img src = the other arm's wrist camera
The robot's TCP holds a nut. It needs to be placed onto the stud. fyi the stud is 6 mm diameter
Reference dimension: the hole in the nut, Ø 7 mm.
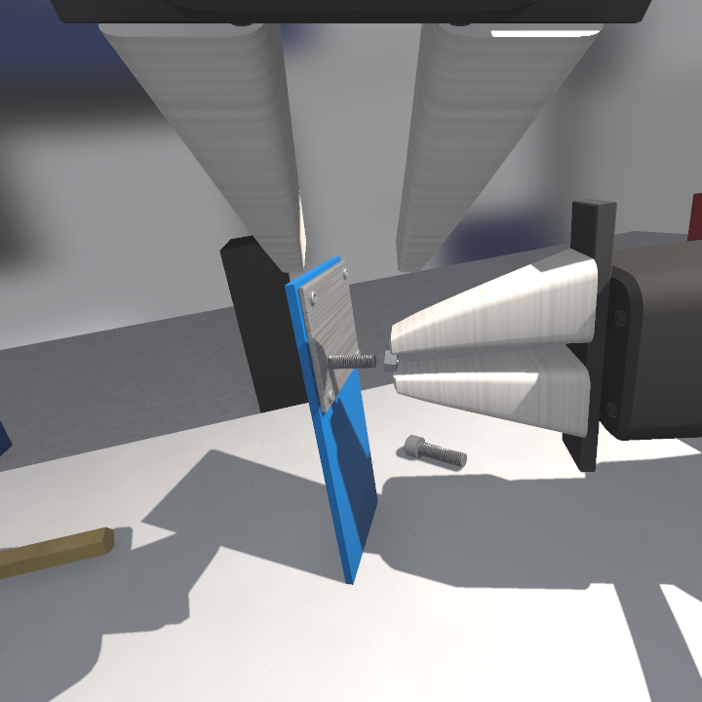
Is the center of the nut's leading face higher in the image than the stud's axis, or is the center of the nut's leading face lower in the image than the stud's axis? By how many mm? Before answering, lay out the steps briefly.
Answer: Leading end at (385, 358), stud at (374, 361)
Gap along the axis ≈ 5.2 mm
Pushed straight on, it lands at (373, 358)
Its miss has a component of 3.0 px toward the top of the picture
Scale that way ≈ 2.36 px/mm
Offset = 3.0 / 2.36 = 1.3 mm
Answer: 1.3 mm higher
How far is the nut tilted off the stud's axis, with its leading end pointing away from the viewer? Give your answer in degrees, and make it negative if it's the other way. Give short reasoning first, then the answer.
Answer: If it were straight, the nut would be seen about 77° from end-on
It's seen about 83° from end-on
Its back end leans 83 - 77 = 6° away from the viewer, so its leading end points toward the viewer
Answer: -6
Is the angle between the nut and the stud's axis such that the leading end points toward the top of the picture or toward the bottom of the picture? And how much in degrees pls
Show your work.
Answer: Leading end at (385, 358)
10 mm back along its center line: (409, 360)
If it were straight, that would be at (409, 357)
The difference has a component of 3.0 px toward the bottom of the picture
At about 2.43 px/mm, that's 3.0 / 2.43 = 1.2 mm
Its back end leans asin(1.2 / 10) = 7° that way, so its leading end points toward the top of the picture
Answer: 7° up
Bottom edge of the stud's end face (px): (375, 368)
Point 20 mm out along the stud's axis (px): (421, 359)
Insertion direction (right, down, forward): [-0.95, 0.04, 0.30]
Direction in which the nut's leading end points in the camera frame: [-0.98, -0.09, 0.20]
